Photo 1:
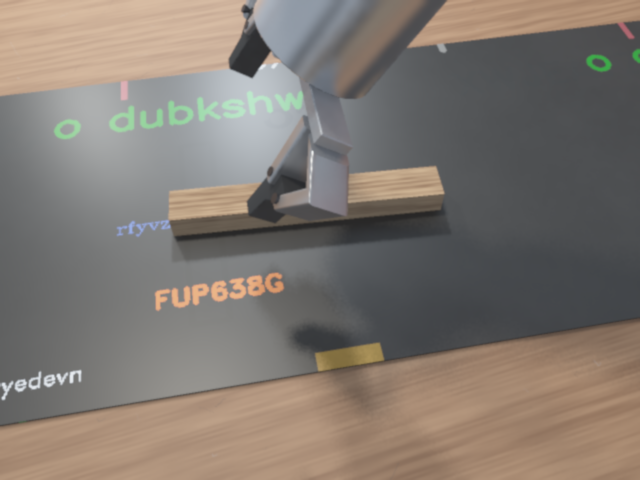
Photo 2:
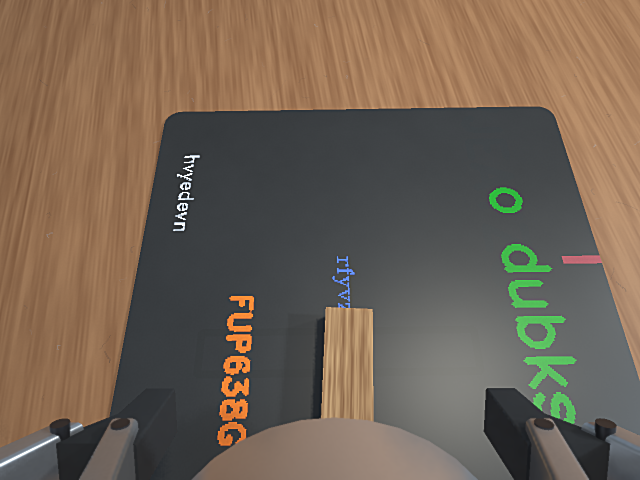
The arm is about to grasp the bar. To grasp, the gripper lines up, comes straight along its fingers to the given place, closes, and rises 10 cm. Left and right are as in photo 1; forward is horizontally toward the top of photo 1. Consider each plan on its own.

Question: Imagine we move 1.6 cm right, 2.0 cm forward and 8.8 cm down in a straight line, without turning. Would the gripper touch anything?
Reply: Yes

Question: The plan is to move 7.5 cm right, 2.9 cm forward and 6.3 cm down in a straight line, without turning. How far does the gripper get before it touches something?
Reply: All the way

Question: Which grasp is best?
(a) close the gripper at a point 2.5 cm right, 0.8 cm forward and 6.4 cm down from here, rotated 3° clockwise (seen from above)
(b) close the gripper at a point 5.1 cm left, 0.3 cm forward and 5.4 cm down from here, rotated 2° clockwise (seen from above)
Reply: (a)

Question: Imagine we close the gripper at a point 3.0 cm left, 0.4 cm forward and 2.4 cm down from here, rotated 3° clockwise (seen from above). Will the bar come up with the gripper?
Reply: No.

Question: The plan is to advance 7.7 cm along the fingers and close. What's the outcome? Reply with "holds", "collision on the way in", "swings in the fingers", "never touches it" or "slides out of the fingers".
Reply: holds

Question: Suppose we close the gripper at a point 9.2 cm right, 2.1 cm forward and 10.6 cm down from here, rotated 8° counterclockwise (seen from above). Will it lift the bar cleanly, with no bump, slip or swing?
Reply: No

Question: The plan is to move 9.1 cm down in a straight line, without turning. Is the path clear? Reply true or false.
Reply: false
